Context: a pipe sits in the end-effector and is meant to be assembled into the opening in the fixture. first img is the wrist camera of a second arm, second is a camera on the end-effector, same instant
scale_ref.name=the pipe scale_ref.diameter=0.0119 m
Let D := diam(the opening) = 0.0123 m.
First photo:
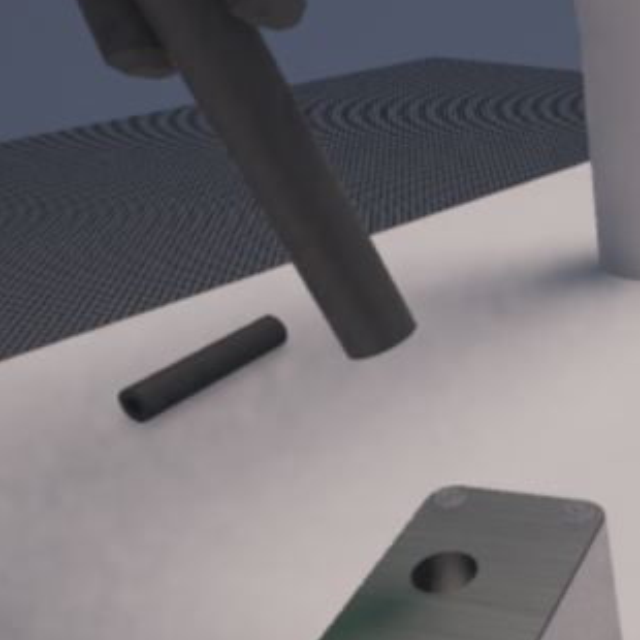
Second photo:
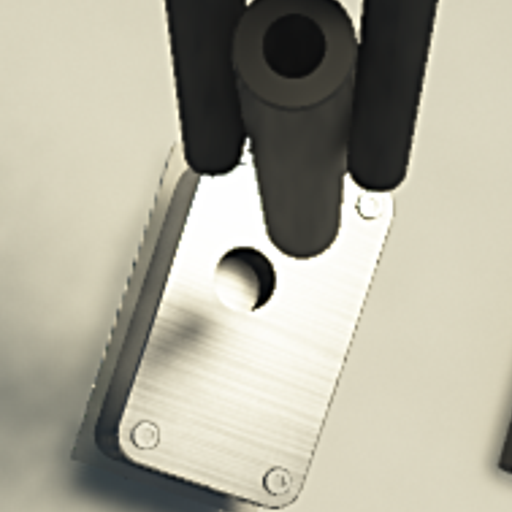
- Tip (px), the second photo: (302, 220)
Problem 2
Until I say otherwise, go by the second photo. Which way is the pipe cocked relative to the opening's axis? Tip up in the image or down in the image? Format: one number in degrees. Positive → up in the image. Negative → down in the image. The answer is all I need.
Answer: -3
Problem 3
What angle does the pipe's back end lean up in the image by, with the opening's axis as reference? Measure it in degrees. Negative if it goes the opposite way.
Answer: 3
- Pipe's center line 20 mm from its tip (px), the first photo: (311, 215)
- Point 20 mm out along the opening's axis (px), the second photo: (270, 264)
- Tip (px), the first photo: (382, 339)
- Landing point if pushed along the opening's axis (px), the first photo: (441, 560)
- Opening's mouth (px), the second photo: (245, 278)
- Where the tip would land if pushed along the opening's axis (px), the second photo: (240, 259)
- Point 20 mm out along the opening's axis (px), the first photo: (419, 479)
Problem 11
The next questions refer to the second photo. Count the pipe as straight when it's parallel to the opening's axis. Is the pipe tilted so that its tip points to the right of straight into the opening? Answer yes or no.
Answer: yes
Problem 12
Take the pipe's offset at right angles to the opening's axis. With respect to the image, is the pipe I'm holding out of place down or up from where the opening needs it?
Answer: up
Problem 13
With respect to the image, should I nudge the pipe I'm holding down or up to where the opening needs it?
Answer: down
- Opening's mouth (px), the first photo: (444, 572)
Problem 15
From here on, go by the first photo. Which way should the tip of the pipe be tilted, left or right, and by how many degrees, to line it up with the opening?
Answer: Left, 14 degrees
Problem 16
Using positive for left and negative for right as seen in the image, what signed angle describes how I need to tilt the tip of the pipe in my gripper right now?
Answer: 14°
